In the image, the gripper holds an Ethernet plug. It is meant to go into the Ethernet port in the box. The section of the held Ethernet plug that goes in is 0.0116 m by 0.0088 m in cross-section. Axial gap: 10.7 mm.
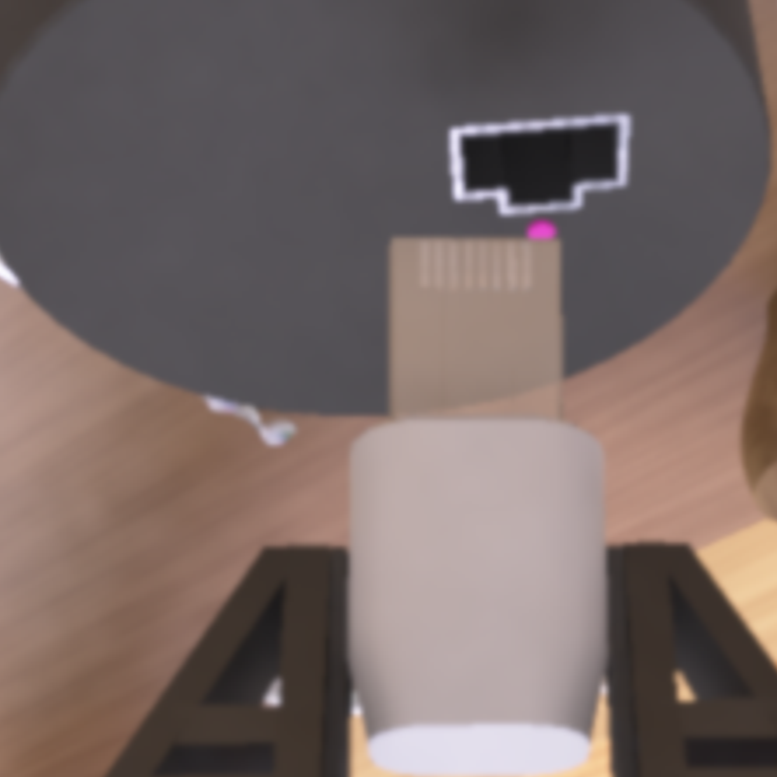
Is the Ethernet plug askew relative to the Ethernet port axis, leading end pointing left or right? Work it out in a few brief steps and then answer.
Leading end at x=475, y=260
30 mm back along its center line: x=478, y=663
If it were straight, that would be at x=516, y=644
The difference has a component of 41.1 px left
At about 15.12 px/mm, that's 41.1 / 15.12 = 2.7 mm
Its rear end leans asin(2.7 / 30) = 5° that way, so its leading end points right
So: right
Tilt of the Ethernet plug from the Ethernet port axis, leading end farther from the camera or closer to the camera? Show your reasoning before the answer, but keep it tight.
If it were straight, the Ethernet plug would be seen about 54° from end-on
It's seen about 60° from end-on
Its rear end leans 60 - 54 = 6° farther from the camera, so its leading end points closer to the camera
So: closer
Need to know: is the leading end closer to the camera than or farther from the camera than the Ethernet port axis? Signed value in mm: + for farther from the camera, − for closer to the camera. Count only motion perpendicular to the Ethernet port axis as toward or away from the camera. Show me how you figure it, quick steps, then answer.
Leading end at x=475, y=260, Ethernet port at x=540, y=157
Gap along the axis ≈ 10.7 mm
Pushed straight in, it lands at x=462, y=137
Its miss has a component of 29.2 px closer to the camera
Scale that way ≈ 8.95 px/mm
Offset = 29.2 / 8.95 = 3.3 mm
So: -3.3
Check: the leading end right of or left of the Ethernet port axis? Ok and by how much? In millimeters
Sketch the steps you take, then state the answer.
Leading end at x=475, y=260, Ethernet port at x=540, y=157
Gap along the axis ≈ 10.7 mm
Pushed straight in, it lands at x=462, y=137
Its miss has a component of 74.7 px left
Scale that way ≈ 13.64 px/mm
Offset = 74.7 / 13.64 = 5.5 mm
So: 5.5 mm left
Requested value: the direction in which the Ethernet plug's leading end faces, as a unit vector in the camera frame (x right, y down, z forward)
[-0.02, -0.97, 0.26]
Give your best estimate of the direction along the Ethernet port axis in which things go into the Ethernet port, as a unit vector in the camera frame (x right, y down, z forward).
[-0.11, -0.93, 0.35]
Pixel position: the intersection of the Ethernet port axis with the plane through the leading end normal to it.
x=555, y=279
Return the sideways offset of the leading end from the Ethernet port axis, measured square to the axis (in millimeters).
6.4
